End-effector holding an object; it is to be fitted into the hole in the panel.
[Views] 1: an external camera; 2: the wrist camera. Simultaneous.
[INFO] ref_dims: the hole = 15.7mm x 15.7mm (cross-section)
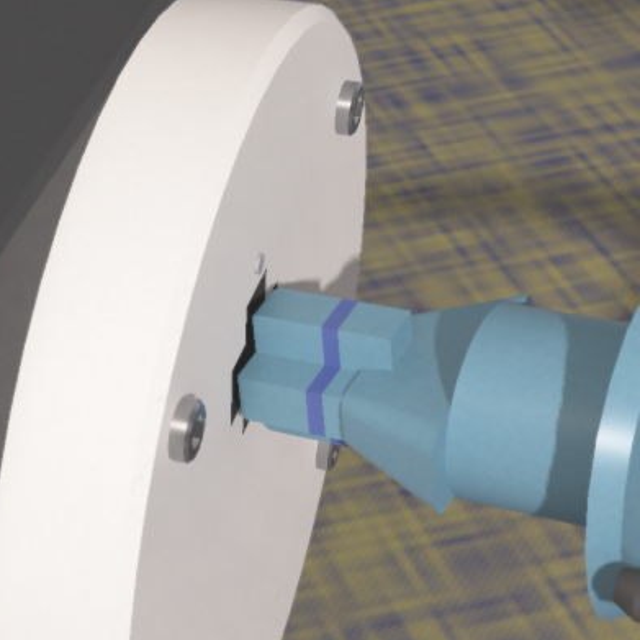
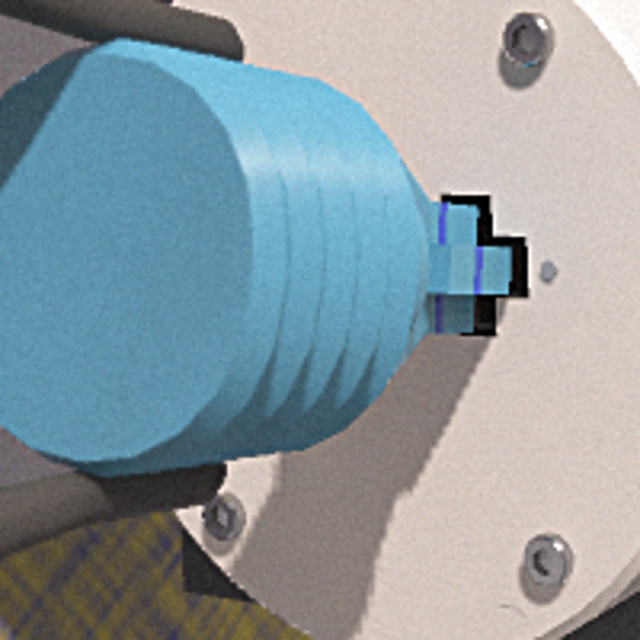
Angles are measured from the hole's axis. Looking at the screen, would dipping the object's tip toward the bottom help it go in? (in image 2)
No
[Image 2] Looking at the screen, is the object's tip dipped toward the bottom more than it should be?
Yes
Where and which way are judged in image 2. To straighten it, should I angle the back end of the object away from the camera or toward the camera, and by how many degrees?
Away from the camera, 9 degrees
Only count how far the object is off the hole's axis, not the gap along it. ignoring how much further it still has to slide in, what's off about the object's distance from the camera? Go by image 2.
it's too far
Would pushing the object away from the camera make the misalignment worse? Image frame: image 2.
Yes
